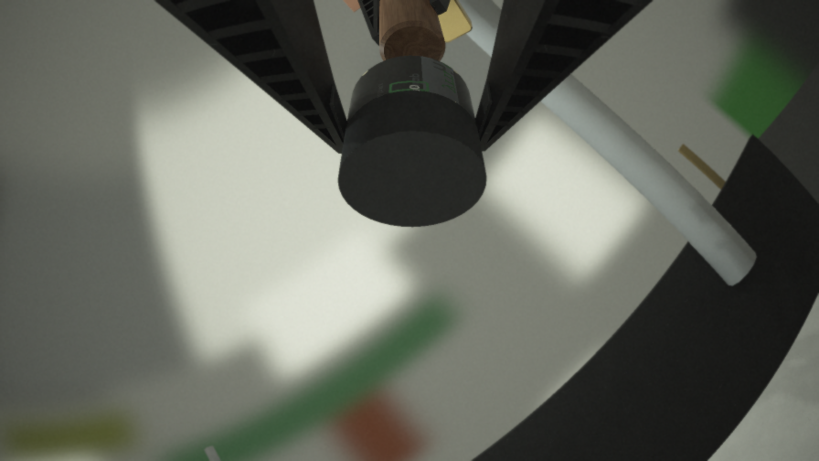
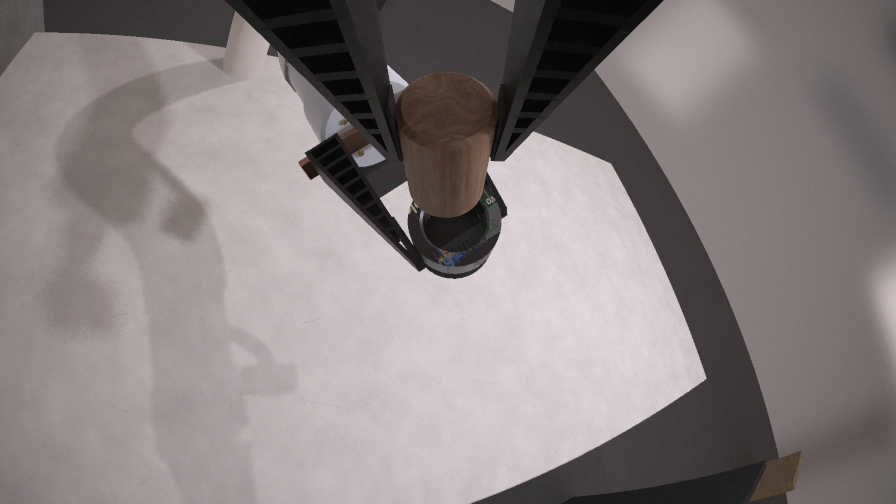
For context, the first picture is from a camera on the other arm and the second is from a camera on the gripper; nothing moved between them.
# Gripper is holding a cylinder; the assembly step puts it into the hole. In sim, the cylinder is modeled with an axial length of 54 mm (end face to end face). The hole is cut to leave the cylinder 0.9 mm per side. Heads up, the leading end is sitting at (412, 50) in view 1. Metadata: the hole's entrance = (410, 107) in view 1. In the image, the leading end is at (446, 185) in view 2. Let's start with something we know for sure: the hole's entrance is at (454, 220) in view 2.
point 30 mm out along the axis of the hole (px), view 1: (410, 68)
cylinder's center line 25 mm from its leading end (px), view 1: (409, 26)
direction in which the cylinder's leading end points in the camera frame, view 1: [0.06, 0.88, -0.47]
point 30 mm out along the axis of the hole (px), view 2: (456, 200)
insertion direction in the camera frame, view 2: [0.00, 0.21, 0.98]
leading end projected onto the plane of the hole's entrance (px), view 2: (446, 212)
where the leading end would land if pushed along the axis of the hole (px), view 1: (414, 95)
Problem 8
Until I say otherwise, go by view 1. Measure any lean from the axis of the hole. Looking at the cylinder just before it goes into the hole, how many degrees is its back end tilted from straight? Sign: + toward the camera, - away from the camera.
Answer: +4.1°
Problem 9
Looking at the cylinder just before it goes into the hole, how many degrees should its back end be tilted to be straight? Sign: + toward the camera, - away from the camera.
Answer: -4.1°
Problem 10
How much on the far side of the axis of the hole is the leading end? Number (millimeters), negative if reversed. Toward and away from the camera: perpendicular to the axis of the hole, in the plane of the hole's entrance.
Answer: -5.8
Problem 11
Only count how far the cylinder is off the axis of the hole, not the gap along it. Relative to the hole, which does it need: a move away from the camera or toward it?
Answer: away
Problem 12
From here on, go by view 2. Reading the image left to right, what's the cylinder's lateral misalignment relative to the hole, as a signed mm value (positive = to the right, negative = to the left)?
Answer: -4.6 mm
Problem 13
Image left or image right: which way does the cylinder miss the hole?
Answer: Image left
